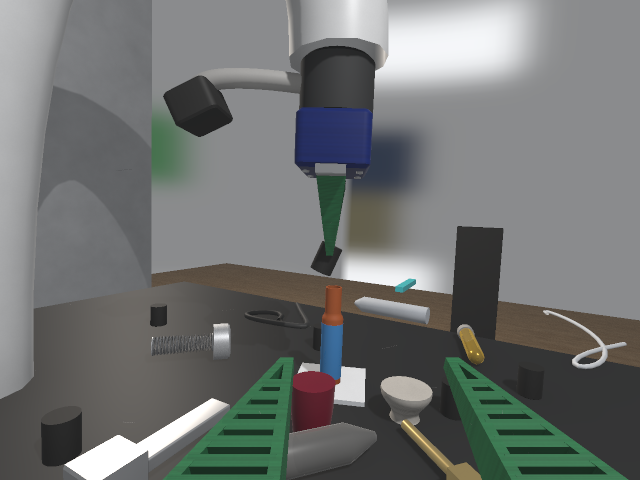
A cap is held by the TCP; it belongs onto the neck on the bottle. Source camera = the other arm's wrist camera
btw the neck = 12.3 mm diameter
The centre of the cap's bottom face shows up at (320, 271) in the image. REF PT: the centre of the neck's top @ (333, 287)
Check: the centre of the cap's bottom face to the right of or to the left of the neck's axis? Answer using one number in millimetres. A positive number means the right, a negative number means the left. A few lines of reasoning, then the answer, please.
Leading end at (320, 271), neck at (333, 287)
Gap along the axis ≈ 10.8 mm
Pushed straight on, it lands at (319, 285)
Its miss has a component of 14.2 px to the left
Scale that way ≈ 1.31 px/mm
Offset = 14.2 / 1.31 = 10.8 mm
Answer: -10.8
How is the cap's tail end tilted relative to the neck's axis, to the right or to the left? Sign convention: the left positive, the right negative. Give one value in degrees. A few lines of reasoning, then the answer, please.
Leading end at (320, 271)
10 mm back along its center line: (325, 259)
If it were straight, that would be at (320, 258)
The difference has a component of 5.0 px to the right
At about 1.31 px/mm, that's 5.0 / 1.31 = 3.8 mm
Its tail end leans asin(3.8 / 10) = 22° that way, so its leading end points to the left
Answer: -22
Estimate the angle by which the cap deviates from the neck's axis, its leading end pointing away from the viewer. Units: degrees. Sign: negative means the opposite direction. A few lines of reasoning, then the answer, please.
If it were straight, the cap would be seen about 81° from end-on
It's seen about 82° from end-on
Its tail end leans 82 - 81 = 1° away from the viewer, so its leading end points toward the viewer
Answer: -1
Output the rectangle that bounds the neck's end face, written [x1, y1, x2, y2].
[325, 285, 342, 288]
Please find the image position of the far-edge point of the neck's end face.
(333, 285)
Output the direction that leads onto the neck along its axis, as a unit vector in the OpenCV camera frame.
[-0.04, 1.00, 0.07]
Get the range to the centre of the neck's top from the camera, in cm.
26.7 cm
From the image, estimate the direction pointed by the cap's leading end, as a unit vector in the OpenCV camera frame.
[-0.42, 0.91, 0.05]
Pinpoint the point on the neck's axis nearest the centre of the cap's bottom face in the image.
(334, 272)
